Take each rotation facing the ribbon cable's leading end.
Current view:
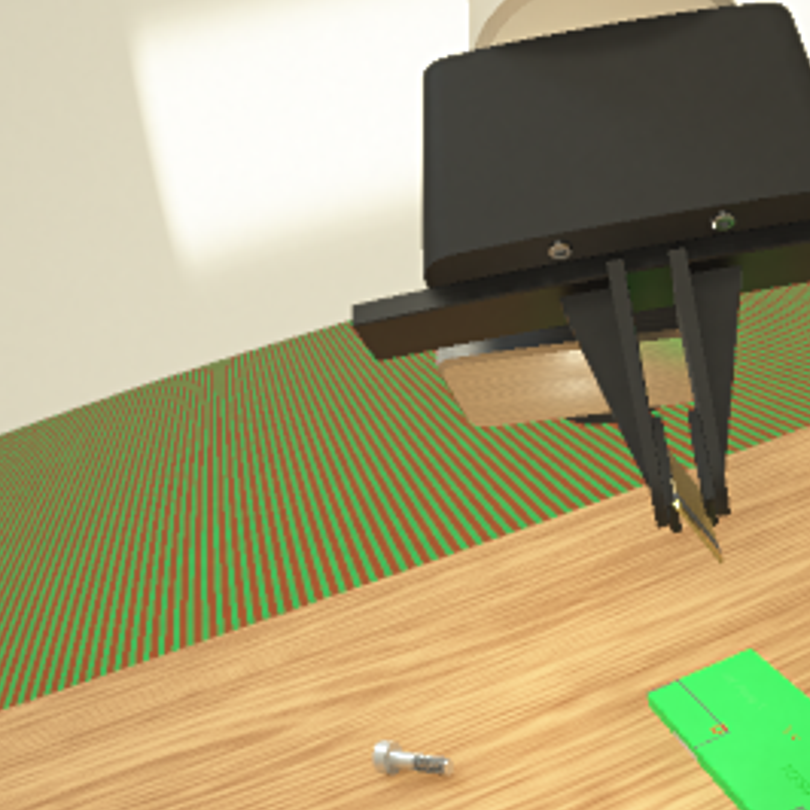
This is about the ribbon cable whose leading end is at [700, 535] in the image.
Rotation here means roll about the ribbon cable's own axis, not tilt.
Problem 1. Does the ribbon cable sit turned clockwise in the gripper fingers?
no
